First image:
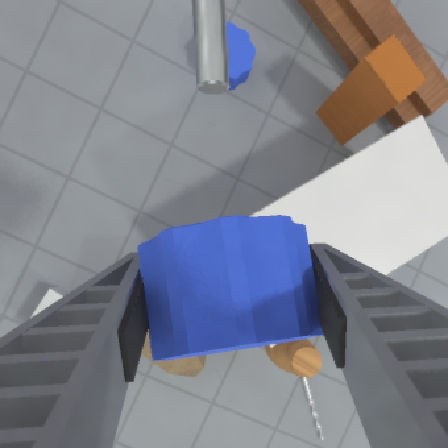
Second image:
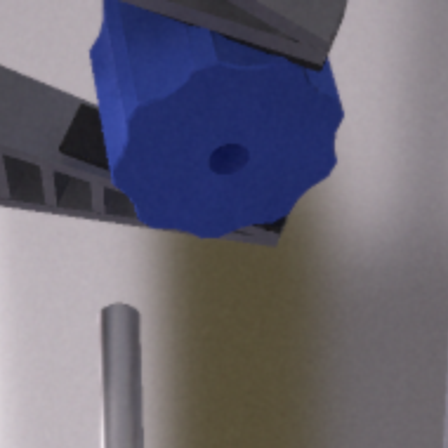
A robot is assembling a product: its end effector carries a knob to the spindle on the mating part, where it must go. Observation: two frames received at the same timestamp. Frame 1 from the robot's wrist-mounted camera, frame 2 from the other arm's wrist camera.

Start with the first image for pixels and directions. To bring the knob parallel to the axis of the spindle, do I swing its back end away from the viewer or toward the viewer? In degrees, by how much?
7° away

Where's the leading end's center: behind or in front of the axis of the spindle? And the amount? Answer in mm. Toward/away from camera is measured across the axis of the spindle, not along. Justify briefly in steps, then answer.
The first image: leading end at [222, 239], spindle at [213, 89]
The second image: leading end at [228, 159], spindle at [119, 312]
Let g be the gap along the axis, d the offset away from the first image's camera, and s the offset to the right in the first image
s ≈ 0.2 mm
In the first image it looks 26.9 mm out along the axis: 0.93 g + 0.35 d = 26.9
In the second image it looks 15.3 mm across the axis (right is positive): 1.0 d + 0.01 s = 15.3
Solving: g = 23.2 mm, d = 15.3 mm
Answer: 15.3 mm behind
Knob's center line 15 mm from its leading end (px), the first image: [234, 315]
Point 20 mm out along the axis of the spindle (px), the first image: [220, 211]
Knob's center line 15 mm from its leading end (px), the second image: [209, 75]
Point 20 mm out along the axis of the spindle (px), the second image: [116, 178]
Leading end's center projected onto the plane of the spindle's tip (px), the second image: [237, 312]
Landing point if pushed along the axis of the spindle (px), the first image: [216, 119]
